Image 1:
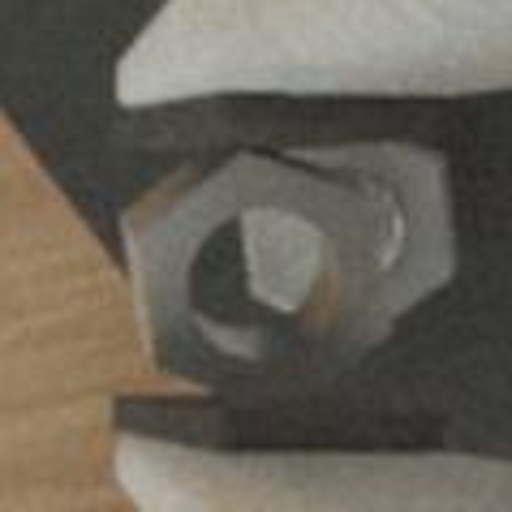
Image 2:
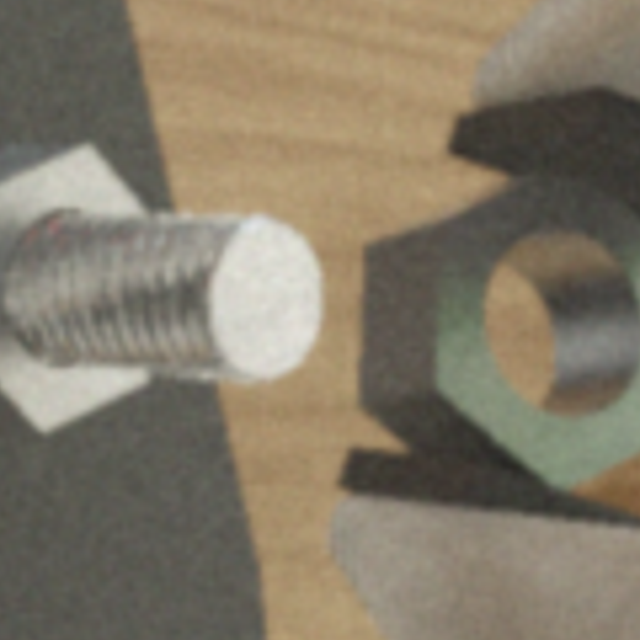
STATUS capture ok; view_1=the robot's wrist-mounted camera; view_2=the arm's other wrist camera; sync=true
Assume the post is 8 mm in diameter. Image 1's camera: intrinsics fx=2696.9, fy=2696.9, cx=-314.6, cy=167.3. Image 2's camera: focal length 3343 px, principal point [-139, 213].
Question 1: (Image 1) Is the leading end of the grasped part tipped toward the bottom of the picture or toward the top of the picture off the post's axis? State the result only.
up
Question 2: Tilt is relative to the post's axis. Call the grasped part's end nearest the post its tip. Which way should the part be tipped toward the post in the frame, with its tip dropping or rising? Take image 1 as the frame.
dropping
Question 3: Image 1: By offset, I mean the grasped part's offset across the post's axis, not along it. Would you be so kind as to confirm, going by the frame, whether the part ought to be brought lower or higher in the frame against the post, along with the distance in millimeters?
Lower, 0.8 mm
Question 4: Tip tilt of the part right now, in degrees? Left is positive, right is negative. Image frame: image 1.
+17°
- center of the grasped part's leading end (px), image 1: [243, 257]
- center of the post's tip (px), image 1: [315, 252]
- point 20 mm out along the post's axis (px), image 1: [268, 291]
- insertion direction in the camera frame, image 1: [0.34, -0.07, 0.94]
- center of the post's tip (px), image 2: [267, 300]
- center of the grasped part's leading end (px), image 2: [478, 345]
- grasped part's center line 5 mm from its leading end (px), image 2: [542, 330]
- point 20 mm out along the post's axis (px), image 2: [598, 320]
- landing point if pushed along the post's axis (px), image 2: [299, 333]
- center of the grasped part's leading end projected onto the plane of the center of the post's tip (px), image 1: [271, 238]
